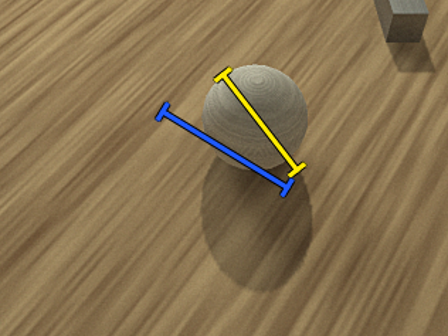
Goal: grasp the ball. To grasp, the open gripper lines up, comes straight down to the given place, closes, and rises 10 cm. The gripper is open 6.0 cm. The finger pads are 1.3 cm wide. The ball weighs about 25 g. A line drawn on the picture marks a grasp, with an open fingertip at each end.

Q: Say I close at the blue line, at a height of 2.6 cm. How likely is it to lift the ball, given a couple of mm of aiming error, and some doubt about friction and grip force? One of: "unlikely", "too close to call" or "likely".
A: unlikely
